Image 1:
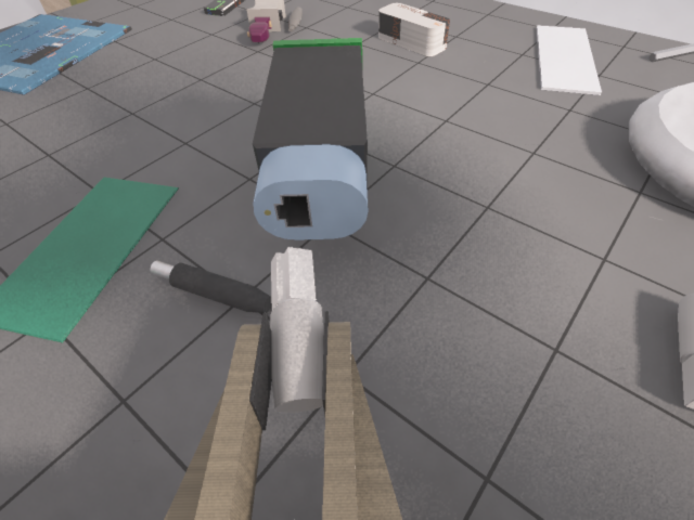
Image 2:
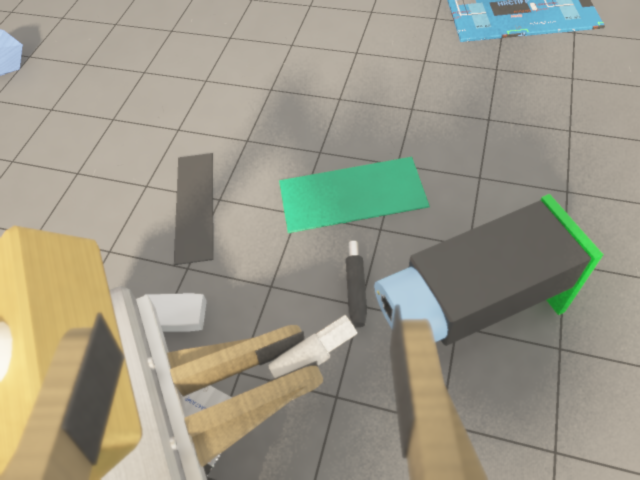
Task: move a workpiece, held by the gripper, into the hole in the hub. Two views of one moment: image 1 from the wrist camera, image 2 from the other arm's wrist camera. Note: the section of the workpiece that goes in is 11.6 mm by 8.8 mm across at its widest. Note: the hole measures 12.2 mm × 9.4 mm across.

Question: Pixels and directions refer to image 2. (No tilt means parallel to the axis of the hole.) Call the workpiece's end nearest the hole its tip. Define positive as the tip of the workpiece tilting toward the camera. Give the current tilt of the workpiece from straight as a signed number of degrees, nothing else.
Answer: 7.2
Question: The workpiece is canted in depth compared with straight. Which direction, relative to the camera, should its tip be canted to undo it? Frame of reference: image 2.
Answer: Away from the camera
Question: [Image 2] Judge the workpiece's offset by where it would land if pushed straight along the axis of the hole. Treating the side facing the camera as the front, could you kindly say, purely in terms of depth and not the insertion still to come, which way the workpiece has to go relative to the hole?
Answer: Toward the front
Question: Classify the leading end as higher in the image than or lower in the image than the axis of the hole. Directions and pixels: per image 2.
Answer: Lower
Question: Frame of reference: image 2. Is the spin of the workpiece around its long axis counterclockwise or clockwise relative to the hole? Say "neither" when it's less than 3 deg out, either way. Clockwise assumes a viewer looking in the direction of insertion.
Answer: Clockwise
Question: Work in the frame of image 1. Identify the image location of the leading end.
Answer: (293, 259)
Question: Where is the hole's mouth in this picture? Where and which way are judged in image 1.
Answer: (296, 211)
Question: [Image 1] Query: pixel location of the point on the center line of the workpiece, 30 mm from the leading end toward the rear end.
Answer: (299, 367)
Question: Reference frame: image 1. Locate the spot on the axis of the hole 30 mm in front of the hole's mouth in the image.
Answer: (288, 293)
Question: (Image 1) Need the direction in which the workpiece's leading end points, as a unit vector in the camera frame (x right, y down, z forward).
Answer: [-0.12, -0.85, 0.51]
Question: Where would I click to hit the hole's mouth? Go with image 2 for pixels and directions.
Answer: (387, 308)
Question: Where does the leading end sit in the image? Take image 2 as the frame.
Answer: (352, 325)
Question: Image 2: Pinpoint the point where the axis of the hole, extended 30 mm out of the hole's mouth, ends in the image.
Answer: (324, 336)
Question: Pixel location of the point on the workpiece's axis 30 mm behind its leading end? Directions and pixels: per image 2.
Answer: (293, 364)
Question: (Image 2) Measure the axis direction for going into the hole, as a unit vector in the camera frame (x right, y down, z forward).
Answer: [0.91, -0.37, 0.17]
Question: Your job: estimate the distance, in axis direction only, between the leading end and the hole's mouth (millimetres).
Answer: 17 mm
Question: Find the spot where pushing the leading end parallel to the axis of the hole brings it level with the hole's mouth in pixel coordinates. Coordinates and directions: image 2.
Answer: (387, 310)
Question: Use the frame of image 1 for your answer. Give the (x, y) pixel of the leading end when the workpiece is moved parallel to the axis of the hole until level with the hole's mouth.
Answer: (297, 216)
